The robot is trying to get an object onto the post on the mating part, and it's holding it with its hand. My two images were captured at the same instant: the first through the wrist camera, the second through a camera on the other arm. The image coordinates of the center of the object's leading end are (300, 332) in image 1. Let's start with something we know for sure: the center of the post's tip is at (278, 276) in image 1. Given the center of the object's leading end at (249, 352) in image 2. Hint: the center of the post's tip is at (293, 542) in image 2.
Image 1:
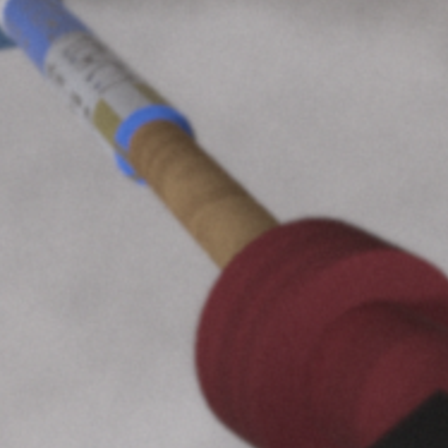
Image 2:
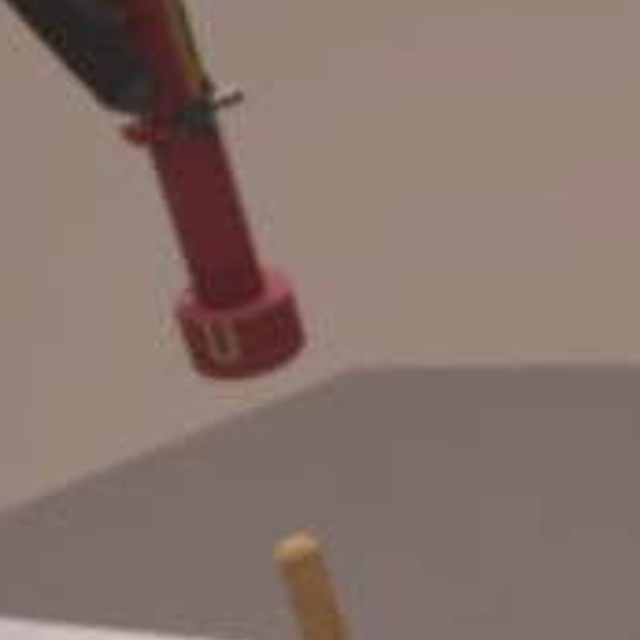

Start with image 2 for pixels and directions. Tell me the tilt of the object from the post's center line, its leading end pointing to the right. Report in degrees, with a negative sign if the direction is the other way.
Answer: -1
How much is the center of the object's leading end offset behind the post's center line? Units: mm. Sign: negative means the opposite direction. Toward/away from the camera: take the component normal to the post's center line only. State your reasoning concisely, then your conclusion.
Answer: Image 2: leading end at (249, 352), post at (293, 542)
Image 1: leading end at (300, 332), post at (278, 276)
Let g be the gap along the axis, d the offset away from image 2's camera, and s the offset to the right in image 2
s ≈ 2.6 mm
In image 2 it looks 26.8 mm out along the axis: 0.96 g + 0.29 d = 26.8
In image 1 it looks 3.8 mm out along the axis: 0.37 g - 0.74 d - 0.56 s = 3.8
Solving: g = 26.1 mm, d = 6.0 mm
Final answer: 6.0
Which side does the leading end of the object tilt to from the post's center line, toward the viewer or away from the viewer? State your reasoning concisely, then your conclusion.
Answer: If it were straight, the object would be seen about 79° from end-on
It's seen about 64° from end-on
Its back end leans 79 - 64 = 15° toward the viewer, so its leading end points away from the viewer
Final answer: Away
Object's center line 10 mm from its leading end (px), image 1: (378, 378)
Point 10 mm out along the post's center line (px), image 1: (311, 311)
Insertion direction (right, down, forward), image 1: [-0.34, -0.23, 0.91]
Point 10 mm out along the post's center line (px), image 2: (271, 477)
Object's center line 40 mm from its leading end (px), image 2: (161, 66)
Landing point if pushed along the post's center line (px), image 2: (307, 526)
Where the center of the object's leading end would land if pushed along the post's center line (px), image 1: (213, 235)
